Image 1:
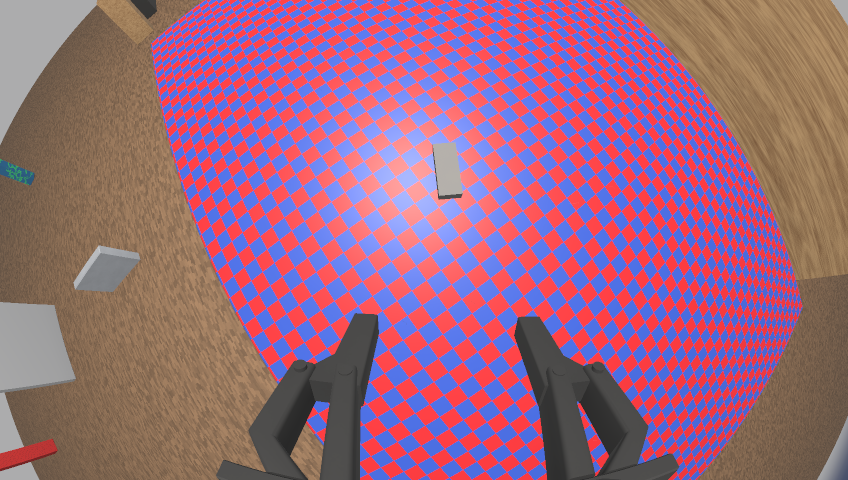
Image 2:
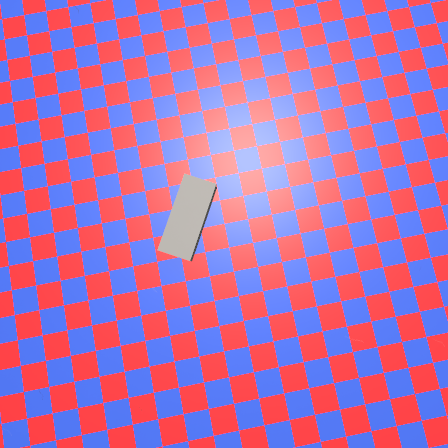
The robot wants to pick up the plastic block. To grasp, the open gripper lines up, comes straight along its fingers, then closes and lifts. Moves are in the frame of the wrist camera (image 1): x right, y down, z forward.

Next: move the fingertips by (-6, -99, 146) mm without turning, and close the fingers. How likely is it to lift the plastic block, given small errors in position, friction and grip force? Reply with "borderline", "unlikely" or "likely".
borderline
